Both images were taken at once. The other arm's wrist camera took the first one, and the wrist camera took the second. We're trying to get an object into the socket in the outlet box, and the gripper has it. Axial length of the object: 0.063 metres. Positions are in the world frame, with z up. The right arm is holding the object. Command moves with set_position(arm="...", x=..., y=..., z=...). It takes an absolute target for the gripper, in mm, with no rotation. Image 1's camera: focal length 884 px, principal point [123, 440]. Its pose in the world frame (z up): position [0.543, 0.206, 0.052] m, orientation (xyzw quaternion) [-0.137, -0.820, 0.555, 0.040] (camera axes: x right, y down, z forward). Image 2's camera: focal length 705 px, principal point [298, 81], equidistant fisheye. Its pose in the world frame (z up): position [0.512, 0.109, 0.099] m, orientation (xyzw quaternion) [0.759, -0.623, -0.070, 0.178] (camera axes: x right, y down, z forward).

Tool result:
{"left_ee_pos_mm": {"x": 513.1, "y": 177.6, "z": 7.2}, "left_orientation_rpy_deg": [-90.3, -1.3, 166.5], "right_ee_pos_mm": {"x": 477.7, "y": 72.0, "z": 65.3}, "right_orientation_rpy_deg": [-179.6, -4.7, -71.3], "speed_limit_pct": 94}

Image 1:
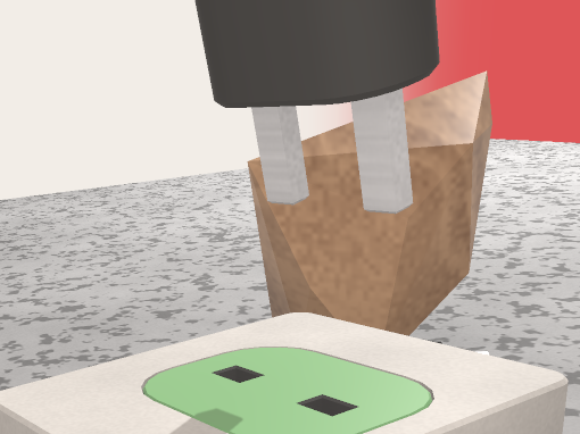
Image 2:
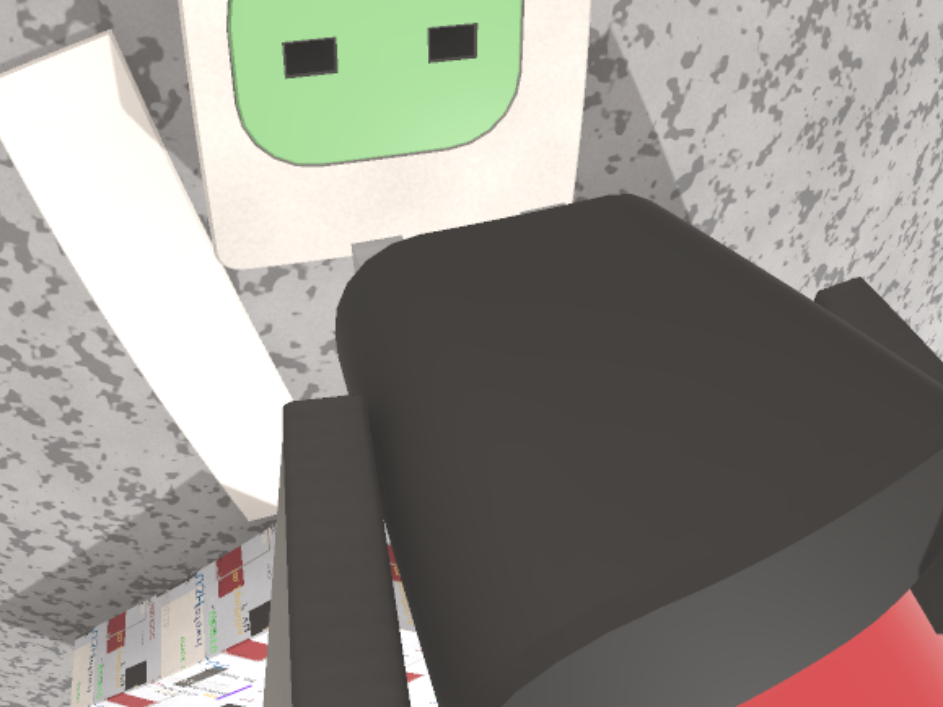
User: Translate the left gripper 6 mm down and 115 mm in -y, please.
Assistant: set_position(arm="left", x=513.1, y=62.6, z=1.2)
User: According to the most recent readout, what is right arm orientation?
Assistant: [-179.6, -4.7, -71.3]
